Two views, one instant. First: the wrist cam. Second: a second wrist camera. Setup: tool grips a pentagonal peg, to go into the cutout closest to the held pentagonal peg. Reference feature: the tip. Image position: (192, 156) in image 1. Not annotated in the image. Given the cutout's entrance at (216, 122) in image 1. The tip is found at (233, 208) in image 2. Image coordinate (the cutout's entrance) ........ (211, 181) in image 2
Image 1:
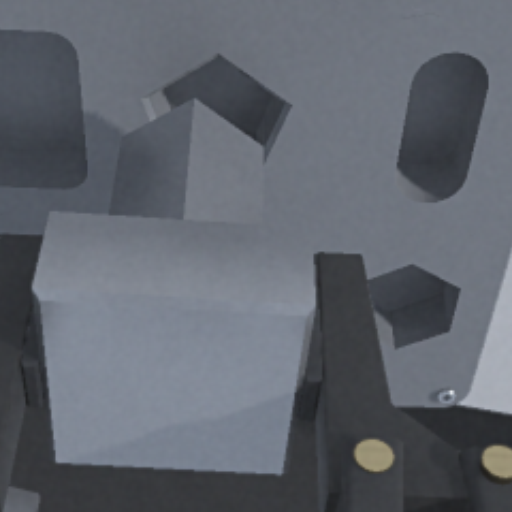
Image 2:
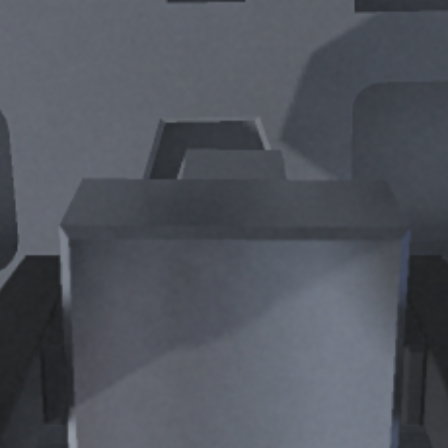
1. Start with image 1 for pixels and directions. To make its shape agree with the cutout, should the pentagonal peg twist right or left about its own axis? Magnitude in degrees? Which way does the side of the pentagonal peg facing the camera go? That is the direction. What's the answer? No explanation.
2° left
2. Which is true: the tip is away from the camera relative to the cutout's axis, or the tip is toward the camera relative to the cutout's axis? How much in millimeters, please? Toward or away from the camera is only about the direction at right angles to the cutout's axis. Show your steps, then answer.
Image 1: tip at (192, 156), cutout at (216, 122)
Image 2: tip at (233, 208), cutout at (211, 181)
Let g be the gap along the axis, d the offset away from image 1's camera, and s the offset to the right in image 1
s ≈ -3.6 mm
In image 1 it looks 5.7 mm out along the axis: 0.57 g + 0.82 d + 0.01 s = 5.7
In image 2 it looks 3.8 mm out along the axis: 0.32 g - 0.95 d + 0.04 s = 3.8
Solving: g = 10.8 mm, d = -0.5 mm
So: 0.5 mm toward
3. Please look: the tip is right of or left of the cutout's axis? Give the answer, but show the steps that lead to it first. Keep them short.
Tip at (192, 156), cutout at (216, 122)
Gap along the axis ≈ 11.0 mm
Pushed straight in, it lands at (195, 118)
Its miss has a component of 21.0 px left
Scale that way ≈ 5.78 px/mm
Offset = 21.0 / 5.78 = 3.6 mm
So: left
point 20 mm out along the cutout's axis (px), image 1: (211, 194)
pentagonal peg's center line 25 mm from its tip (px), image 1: (183, 256)
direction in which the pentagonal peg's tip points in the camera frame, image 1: [0.01, -0.71, 0.70]
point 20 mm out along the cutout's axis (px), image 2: (208, 226)
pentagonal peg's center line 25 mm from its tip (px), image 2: (233, 276)
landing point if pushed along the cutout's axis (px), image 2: (233, 185)
